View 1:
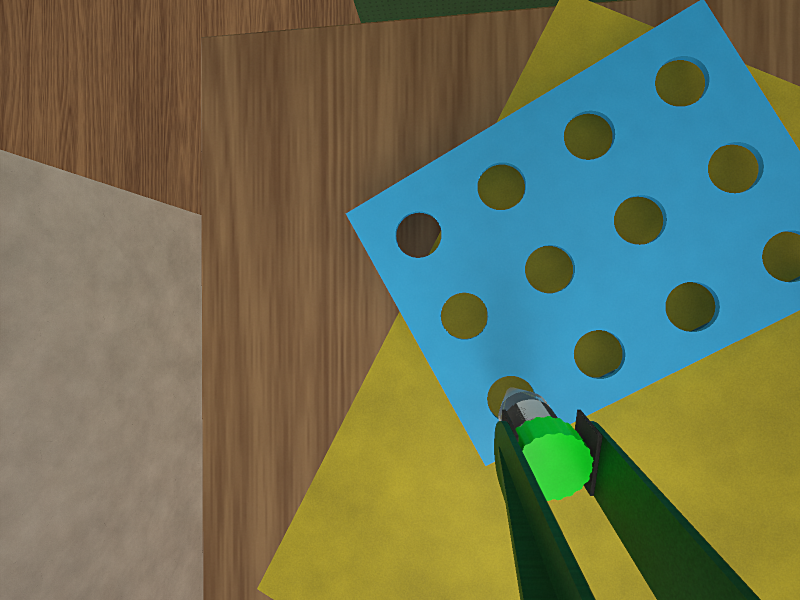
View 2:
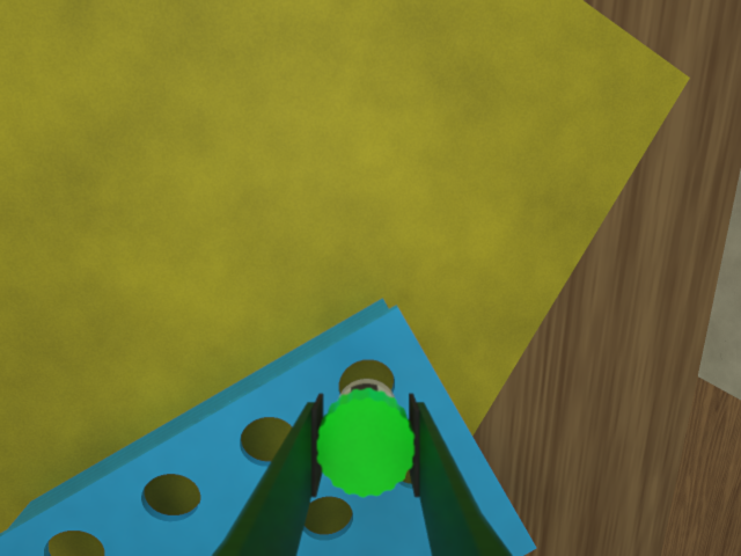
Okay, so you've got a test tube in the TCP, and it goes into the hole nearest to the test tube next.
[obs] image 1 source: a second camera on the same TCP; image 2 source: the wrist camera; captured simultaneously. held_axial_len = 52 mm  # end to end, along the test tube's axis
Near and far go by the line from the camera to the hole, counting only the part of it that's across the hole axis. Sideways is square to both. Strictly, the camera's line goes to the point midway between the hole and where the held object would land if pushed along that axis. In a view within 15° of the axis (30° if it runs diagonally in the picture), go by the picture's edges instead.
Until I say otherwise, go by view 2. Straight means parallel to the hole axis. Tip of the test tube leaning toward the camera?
No
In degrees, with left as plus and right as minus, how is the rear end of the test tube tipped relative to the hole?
+4°
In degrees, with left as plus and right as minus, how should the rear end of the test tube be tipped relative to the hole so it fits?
-4°
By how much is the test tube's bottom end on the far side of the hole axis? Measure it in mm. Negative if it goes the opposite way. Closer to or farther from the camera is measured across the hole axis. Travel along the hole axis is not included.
3.4
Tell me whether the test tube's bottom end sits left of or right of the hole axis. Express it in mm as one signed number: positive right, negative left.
-0.8
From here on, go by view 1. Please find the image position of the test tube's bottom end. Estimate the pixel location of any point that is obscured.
(511, 392)
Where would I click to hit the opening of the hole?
(511, 399)
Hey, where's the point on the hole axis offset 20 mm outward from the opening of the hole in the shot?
(518, 411)
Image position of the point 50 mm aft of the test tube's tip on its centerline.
(550, 463)
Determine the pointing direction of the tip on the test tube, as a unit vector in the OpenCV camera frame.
[0.00, -0.26, 0.97]
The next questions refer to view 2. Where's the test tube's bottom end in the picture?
(367, 394)
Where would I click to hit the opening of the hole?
(366, 385)
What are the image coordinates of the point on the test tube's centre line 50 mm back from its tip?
(365, 444)
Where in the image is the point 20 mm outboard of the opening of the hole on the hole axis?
(373, 414)
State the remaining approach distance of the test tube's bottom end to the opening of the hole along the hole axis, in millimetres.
0.9 mm
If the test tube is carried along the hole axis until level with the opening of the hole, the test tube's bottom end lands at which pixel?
(366, 393)
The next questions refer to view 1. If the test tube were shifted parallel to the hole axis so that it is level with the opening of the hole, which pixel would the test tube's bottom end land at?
(511, 392)
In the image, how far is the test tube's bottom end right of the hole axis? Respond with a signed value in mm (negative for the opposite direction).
1.8
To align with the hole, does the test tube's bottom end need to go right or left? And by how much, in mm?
left, 1.8 mm
